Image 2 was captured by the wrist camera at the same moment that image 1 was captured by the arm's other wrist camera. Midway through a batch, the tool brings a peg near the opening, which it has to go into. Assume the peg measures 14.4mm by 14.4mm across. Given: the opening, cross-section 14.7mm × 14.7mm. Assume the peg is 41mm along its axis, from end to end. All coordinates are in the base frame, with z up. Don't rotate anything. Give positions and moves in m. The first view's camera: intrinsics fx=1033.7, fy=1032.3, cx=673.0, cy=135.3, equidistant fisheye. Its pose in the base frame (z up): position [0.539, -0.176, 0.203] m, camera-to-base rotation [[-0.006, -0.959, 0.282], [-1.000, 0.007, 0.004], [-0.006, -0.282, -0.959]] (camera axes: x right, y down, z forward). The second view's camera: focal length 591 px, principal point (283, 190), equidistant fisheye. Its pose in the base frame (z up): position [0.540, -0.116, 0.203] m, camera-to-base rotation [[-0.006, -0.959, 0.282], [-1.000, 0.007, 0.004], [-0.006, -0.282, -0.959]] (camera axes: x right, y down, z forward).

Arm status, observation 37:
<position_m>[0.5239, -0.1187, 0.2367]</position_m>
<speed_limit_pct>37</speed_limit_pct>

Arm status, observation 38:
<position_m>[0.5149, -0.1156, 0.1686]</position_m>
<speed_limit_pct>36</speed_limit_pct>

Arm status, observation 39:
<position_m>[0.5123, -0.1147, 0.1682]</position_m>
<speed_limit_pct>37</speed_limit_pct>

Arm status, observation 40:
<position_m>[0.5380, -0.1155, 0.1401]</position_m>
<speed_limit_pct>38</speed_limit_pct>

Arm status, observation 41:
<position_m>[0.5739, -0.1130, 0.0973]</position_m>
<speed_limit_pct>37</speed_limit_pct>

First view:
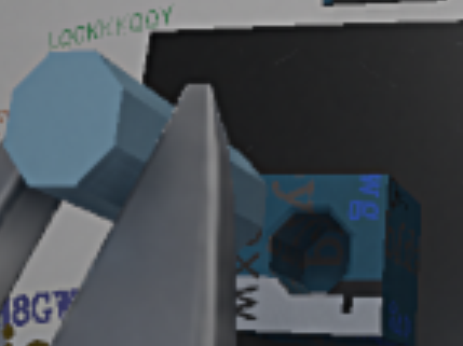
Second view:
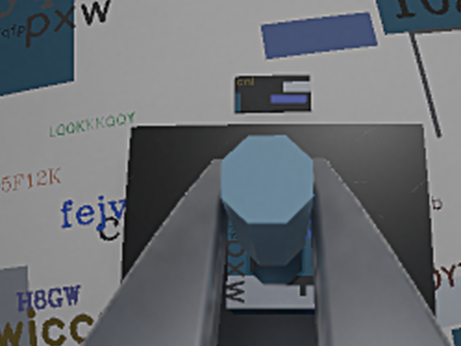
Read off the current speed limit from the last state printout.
37%
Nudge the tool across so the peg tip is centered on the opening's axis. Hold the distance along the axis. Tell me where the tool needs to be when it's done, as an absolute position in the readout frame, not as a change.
[0.5740, -0.1130, 0.0973]
